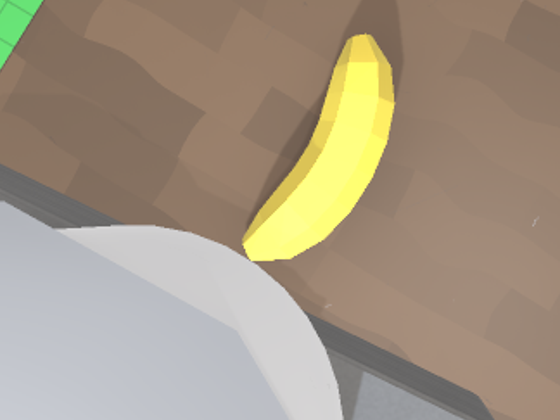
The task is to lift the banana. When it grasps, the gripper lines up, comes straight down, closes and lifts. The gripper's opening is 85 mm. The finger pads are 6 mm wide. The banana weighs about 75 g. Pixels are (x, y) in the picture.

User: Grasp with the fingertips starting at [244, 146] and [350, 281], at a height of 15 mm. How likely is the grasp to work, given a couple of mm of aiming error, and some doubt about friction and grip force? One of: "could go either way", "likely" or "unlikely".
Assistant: could go either way
